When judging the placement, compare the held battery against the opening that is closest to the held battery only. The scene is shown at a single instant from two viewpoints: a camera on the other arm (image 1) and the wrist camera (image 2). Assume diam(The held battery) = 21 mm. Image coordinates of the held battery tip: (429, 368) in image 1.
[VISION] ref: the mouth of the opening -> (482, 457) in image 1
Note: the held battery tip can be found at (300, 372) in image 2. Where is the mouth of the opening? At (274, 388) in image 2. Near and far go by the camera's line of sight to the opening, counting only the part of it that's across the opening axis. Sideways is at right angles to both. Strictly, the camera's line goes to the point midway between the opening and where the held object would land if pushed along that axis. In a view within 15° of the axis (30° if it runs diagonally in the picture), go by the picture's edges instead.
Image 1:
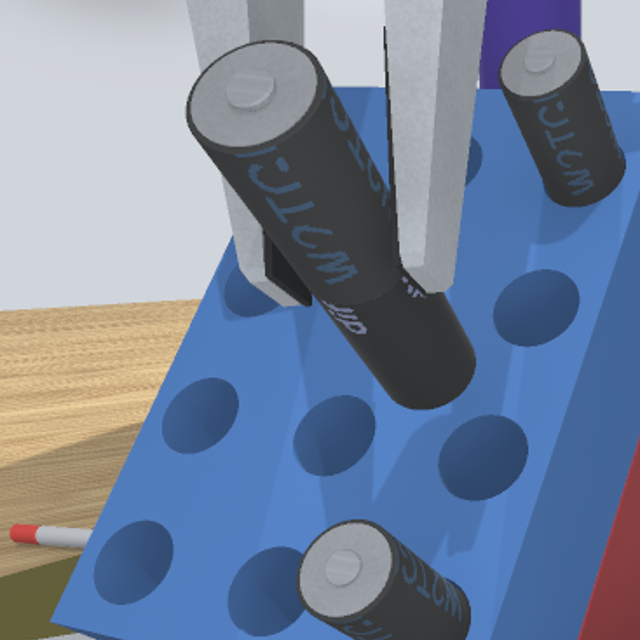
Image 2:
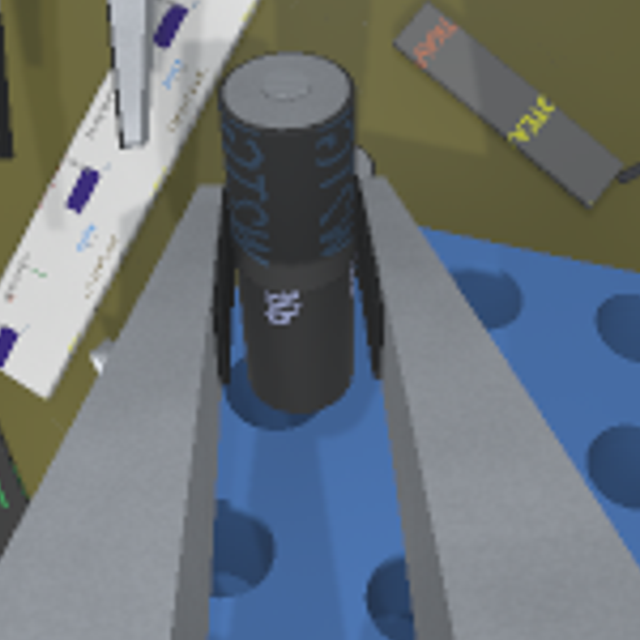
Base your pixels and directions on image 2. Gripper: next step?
Swing the held battery's tail end 6° right, pivoting on its tip. Move the held battery 5 mm left and 10 mm farther from the camera. Then push it straight in.
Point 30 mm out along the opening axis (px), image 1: (422, 384)
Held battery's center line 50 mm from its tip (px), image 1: (319, 196)
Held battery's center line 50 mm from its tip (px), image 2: (291, 187)
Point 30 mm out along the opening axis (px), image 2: (283, 303)
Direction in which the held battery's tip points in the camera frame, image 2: [0.07, 0.80, 0.59]
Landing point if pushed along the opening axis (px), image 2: (292, 428)
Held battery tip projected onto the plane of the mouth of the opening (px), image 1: (470, 419)
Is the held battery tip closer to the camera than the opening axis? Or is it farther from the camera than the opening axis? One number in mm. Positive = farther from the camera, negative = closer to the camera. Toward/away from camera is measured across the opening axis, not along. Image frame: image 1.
+11
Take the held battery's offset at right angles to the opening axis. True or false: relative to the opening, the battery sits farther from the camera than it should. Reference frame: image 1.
True
